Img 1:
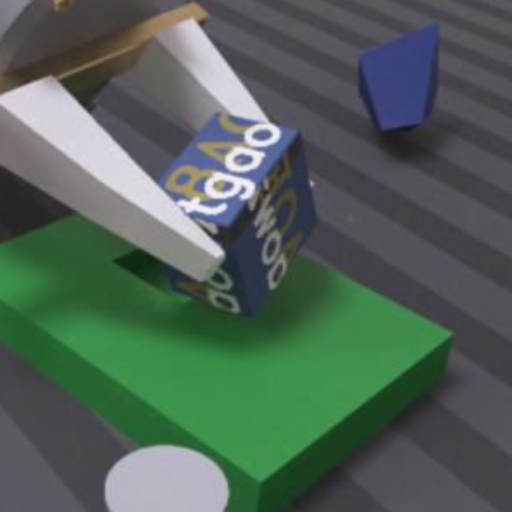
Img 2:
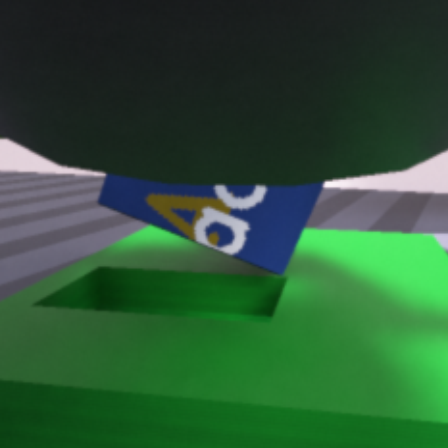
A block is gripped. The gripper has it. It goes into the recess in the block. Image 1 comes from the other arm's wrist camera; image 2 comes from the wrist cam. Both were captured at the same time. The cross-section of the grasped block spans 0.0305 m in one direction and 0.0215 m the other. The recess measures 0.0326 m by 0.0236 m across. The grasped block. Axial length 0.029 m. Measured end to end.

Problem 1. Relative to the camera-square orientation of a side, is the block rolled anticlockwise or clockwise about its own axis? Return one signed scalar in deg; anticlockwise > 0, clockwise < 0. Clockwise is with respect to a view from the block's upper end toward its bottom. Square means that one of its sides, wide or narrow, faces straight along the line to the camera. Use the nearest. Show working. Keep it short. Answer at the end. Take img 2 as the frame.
Across its bottom, its midline runs from [113, 190] to [276, 255]
Square to the camera, that would run from [114, 190] to [276, 256]
So it's rolled about 1° anticlockwise
Final answer: 1
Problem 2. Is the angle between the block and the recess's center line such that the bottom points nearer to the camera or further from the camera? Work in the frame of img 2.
further
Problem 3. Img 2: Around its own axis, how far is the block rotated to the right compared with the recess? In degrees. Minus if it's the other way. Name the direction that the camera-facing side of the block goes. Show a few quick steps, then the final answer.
Across its bottom, its midline runs from [113, 190] to [276, 255]
Matched to the recess, that would run from [118, 188] to [275, 259]
So it's rolled about 11° to the right
Final answer: 11
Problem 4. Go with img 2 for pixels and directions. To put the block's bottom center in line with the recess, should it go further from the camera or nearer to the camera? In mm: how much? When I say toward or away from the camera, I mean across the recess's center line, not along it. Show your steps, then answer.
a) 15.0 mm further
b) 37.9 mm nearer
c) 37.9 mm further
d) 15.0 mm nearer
Img 2: bottom at [196, 223], recess at [171, 290]
Img 1: bottom at [246, 257], recess at [195, 257]
Let g be the gap along the axis, d the offset away from img 2's camera, and s the offset to the right in img 2
s ≈ 4.0 mm
In img 2 it looks 11.2 mm out along the axis: 0.96 g + 0.27 d - 0.01 s = 11.2
In img 1 it looks 11.7 mm across the axis (right is positive): 0.9 d - 0.44 s = 11.7
Solving: g = 7.5 mm, d = 15.0 mm
Final answer: d
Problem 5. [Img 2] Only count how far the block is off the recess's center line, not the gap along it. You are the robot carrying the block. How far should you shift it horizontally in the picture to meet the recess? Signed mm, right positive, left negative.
-4.0 mm
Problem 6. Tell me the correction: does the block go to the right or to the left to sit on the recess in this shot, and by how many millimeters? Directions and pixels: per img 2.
To the left, 4.0 millimeters
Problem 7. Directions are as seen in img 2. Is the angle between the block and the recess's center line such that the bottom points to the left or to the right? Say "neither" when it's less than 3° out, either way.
left
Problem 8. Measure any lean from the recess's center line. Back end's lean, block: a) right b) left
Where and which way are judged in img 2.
a
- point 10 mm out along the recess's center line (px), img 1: [197, 221]
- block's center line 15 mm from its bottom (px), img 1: [234, 211]
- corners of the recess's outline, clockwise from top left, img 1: [111, 261], [205, 217], [275, 254], [182, 304]
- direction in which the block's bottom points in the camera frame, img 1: [0.18, 0.73, 0.66]
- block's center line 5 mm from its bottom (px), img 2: [206, 196]
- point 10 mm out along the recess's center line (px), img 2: [170, 223]
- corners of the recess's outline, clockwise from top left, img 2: [30, 305], [99, 266], [288, 277], [270, 323]
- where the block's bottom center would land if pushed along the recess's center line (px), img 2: [196, 266]
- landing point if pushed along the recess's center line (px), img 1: [243, 284]
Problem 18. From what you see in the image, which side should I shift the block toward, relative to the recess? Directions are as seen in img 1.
The left
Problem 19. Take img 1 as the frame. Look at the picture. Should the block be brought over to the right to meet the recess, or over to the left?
left
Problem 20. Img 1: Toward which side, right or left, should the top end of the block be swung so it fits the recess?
right
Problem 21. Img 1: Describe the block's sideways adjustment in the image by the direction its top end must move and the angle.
Right, 15°
